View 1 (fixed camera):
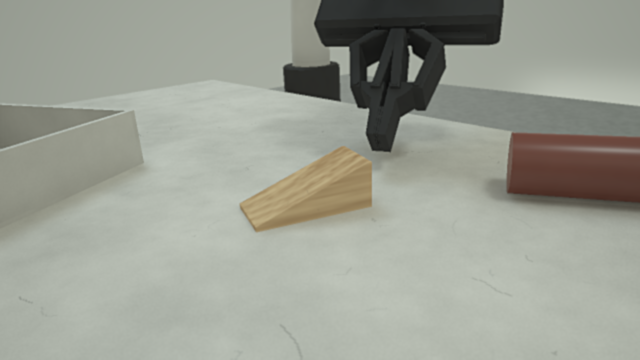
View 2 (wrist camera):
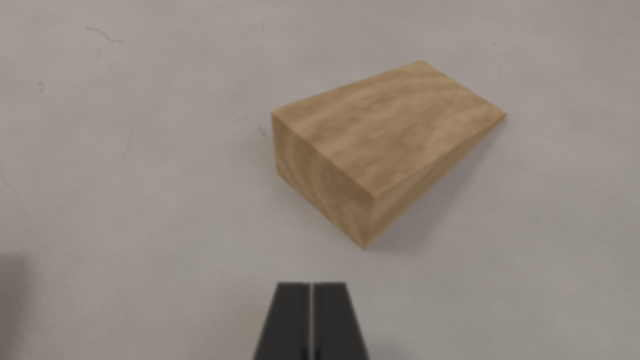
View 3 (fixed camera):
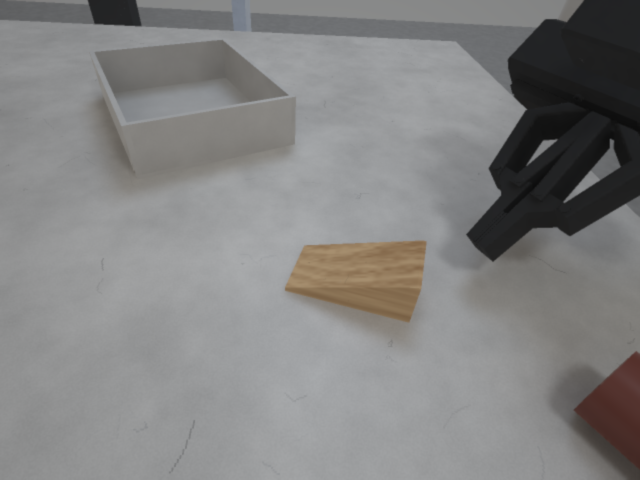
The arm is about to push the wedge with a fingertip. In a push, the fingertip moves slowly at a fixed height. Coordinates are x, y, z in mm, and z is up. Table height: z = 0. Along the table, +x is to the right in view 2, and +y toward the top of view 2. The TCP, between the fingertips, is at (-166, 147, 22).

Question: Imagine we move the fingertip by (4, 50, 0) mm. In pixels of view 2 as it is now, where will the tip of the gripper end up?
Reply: (329, 142)

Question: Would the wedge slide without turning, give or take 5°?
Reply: No
